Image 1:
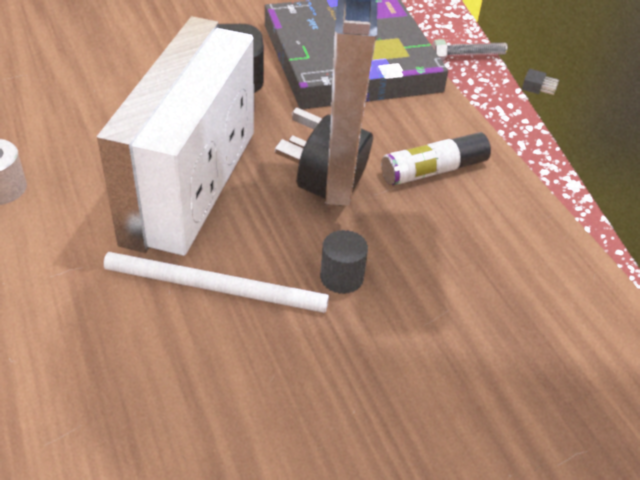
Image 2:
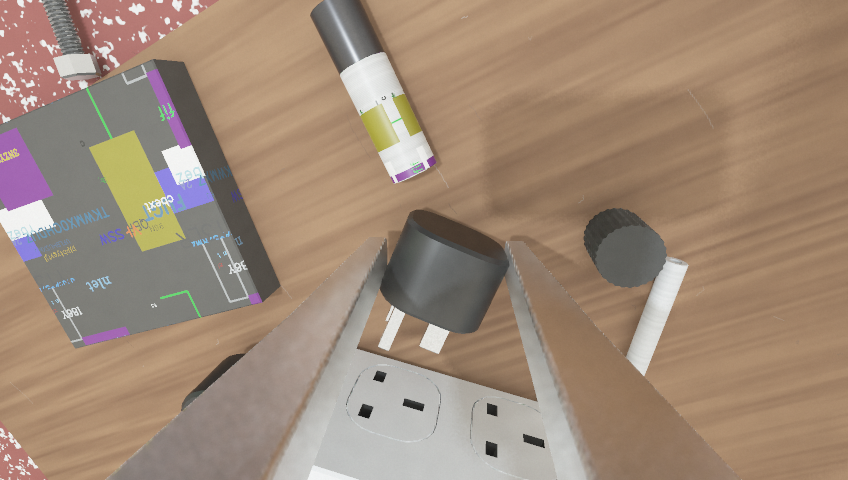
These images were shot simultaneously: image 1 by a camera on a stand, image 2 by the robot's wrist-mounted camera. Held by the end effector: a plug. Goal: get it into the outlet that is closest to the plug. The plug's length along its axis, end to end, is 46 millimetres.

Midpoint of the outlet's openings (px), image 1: (236, 127)
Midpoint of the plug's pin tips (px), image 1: (283, 137)
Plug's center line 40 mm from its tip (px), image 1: (348, 166)
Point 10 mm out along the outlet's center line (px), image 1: (253, 131)
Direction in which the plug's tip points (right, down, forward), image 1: [-0.89, -0.41, 0.17]
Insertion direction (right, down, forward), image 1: [-0.96, -0.23, 0.15]
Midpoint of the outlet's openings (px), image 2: (395, 399)
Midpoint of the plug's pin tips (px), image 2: (410, 341)
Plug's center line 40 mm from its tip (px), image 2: (452, 248)
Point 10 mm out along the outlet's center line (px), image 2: (400, 379)
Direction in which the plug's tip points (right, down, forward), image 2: [-0.39, 0.89, 0.24]
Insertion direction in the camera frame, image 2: [-0.22, 0.91, 0.34]
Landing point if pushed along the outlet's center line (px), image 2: (395, 399)
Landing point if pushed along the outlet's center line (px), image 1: (236, 127)
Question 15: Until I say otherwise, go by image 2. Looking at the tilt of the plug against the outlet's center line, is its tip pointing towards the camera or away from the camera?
Towards
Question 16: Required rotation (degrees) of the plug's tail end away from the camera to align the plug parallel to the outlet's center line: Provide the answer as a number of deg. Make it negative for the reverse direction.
-6
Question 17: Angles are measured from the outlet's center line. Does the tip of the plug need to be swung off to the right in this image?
Yes.
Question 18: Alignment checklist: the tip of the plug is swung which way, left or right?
left
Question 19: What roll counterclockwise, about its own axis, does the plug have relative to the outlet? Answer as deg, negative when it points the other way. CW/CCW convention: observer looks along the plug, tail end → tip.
+5
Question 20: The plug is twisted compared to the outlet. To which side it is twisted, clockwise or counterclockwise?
Counterclockwise
